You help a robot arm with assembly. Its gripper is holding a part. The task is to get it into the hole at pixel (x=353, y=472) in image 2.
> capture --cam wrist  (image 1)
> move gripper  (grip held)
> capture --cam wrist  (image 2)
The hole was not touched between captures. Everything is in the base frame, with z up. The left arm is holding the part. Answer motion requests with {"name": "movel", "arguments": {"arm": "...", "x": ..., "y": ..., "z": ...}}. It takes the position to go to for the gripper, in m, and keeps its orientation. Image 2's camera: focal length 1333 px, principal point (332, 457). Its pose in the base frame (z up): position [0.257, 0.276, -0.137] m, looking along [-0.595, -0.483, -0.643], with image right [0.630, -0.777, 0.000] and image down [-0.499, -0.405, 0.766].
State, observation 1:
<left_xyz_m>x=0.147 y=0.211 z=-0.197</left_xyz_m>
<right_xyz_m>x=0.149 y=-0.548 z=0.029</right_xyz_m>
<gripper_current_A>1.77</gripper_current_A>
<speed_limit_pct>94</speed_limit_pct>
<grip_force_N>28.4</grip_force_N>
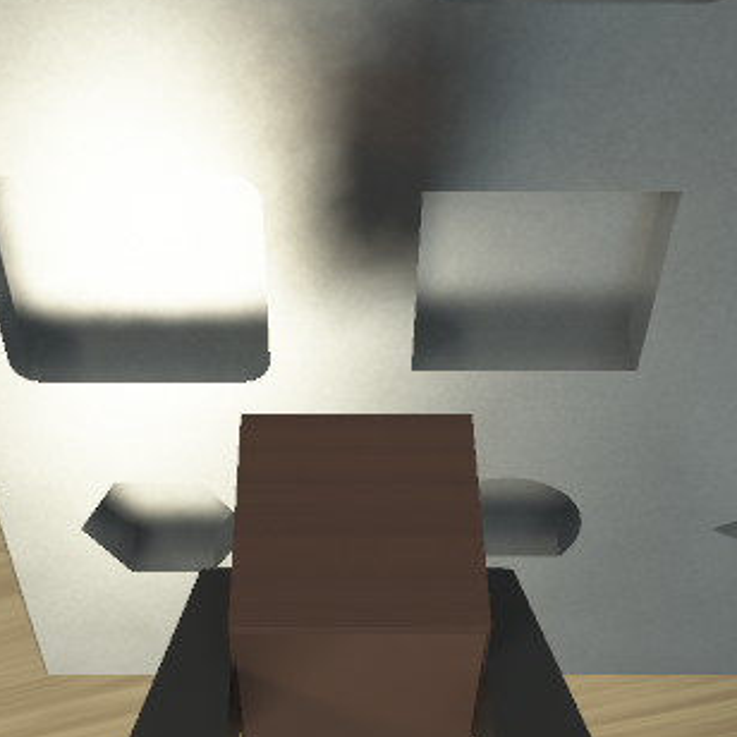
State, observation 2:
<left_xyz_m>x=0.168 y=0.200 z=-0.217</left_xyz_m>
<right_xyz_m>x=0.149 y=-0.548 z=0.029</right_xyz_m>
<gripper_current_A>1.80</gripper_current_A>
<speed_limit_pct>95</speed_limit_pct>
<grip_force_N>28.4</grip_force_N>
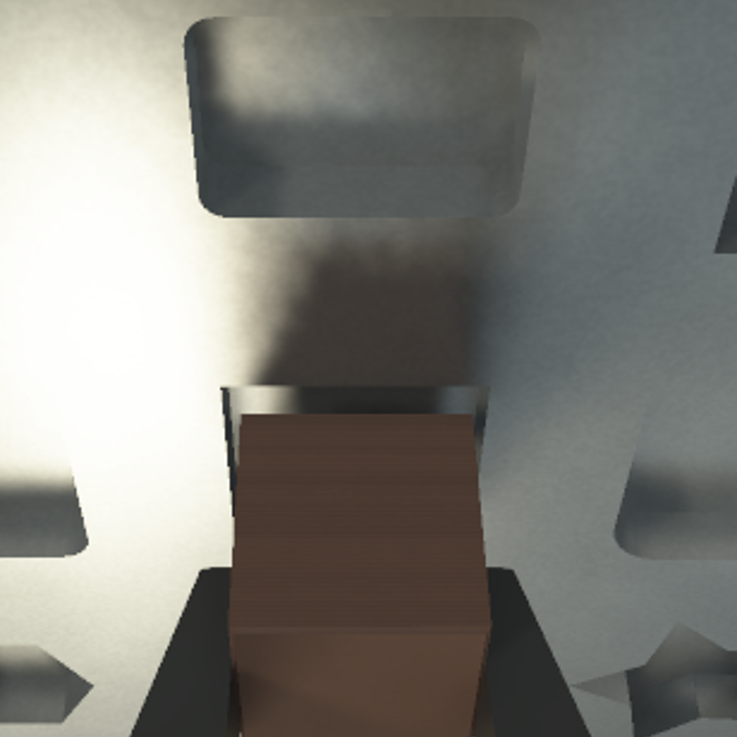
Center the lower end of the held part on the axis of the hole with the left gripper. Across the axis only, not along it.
{"name": "movel", "arguments": {"arm": "left", "x": 0.168, "y": 0.200, "z": -0.217}}
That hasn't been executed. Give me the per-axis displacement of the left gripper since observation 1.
x=0.021 y=-0.011 z=-0.020
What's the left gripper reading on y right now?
0.200 m
